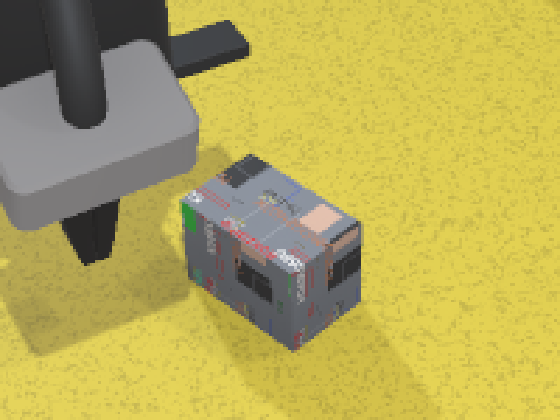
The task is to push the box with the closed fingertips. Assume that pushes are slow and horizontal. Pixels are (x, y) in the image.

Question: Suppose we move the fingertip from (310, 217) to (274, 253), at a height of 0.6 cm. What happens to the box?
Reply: It slides, and turns counterclockwise by about 15° (seen from above).
